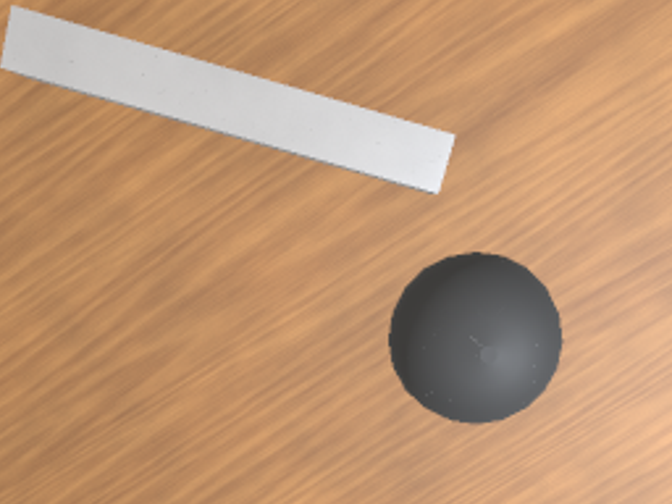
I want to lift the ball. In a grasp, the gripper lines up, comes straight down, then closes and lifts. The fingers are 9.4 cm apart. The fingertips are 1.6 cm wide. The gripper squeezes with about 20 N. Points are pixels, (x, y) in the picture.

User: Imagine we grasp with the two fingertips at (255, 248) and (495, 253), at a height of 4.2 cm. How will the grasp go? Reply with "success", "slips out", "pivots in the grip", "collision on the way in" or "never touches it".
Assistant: collision on the way in
